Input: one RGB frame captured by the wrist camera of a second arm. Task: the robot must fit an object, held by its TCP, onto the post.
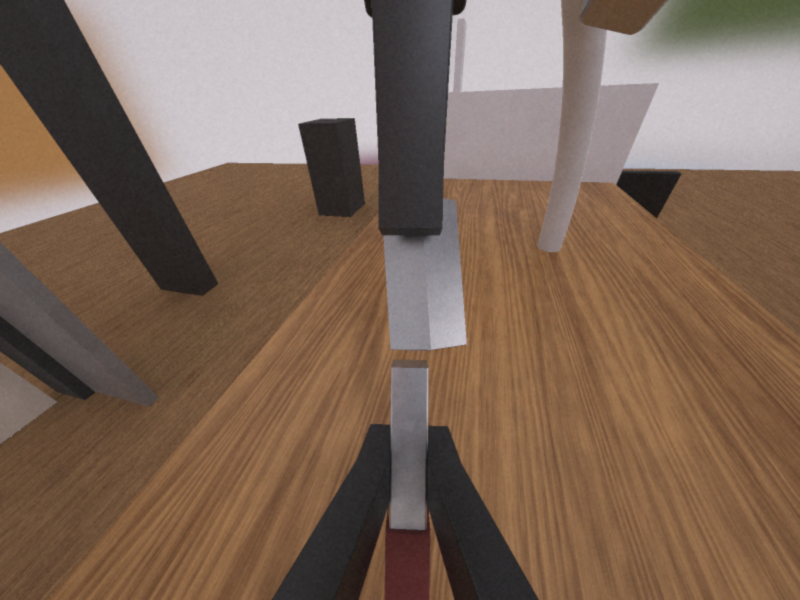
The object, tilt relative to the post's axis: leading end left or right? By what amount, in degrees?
Right, 5 deg

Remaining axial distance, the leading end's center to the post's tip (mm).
6.8 mm

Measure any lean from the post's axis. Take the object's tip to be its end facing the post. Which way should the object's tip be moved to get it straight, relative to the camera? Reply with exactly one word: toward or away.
away

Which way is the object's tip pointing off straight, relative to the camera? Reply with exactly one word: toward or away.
toward

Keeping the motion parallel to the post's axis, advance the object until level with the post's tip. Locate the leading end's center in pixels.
(426, 364)

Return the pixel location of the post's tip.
(409, 363)

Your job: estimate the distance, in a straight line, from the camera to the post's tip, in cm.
10.0 cm

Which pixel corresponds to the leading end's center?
(426, 345)

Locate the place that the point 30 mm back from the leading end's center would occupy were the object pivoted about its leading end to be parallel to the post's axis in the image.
(427, 259)

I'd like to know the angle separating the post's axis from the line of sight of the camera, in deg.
77 deg

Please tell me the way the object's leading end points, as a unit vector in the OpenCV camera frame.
[0.06, 1.00, -0.04]

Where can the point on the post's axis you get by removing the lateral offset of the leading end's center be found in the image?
(410, 344)
